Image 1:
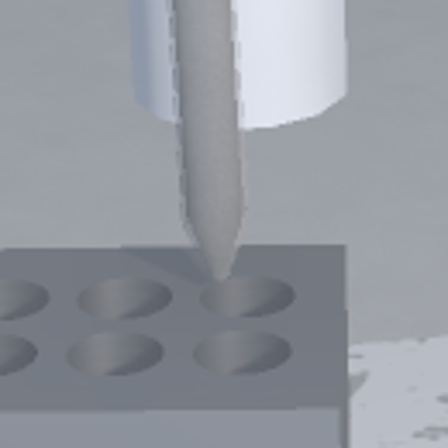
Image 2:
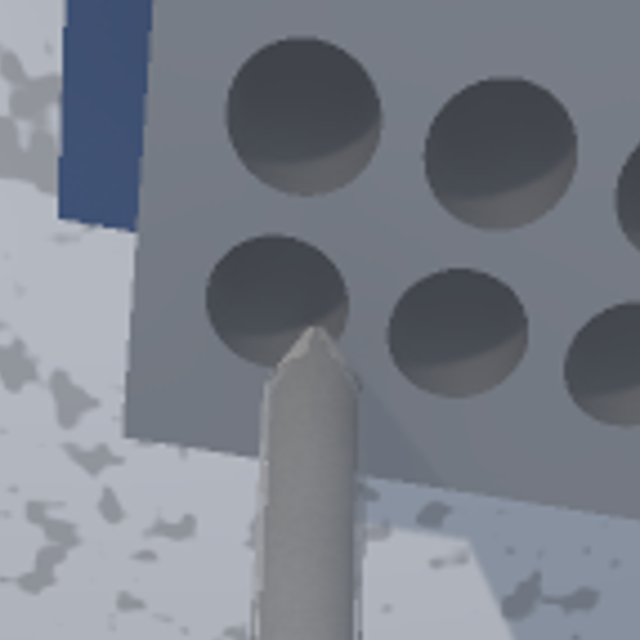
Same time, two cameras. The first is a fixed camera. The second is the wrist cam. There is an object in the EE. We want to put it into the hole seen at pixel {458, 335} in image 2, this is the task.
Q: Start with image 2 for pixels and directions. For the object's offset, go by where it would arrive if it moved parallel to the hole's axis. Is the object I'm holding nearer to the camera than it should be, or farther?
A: It's nearer than it should be.
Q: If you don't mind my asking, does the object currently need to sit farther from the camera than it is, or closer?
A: farther
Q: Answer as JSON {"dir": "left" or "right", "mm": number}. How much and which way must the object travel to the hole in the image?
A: {"dir": "right", "mm": 12.2}
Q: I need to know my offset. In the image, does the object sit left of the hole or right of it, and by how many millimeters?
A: Left of it, 12.2 mm
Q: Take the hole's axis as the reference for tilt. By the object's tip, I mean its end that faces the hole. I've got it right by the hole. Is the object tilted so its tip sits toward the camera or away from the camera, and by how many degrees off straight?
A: Tip toward the camera, 5°
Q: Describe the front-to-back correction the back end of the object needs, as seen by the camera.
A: Leaning toward the camera
